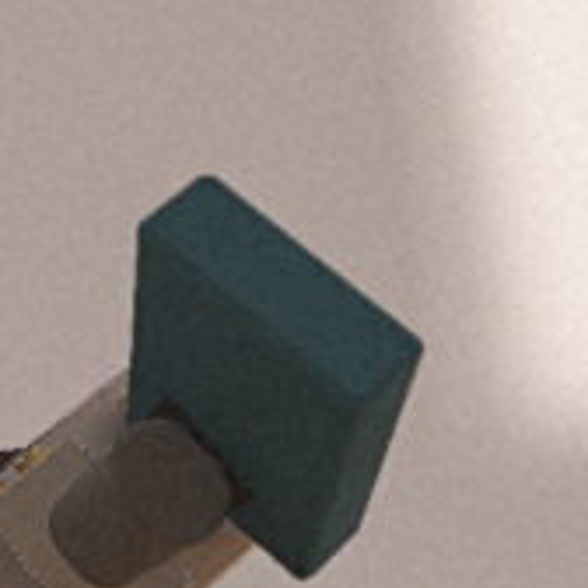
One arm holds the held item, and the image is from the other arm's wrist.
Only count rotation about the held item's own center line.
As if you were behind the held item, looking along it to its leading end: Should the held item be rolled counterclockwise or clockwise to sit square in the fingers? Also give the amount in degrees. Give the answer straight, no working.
counterclockwise, 2°
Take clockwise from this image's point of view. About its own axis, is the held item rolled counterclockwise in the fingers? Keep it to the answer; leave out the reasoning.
yes
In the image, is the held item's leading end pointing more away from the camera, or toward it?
toward
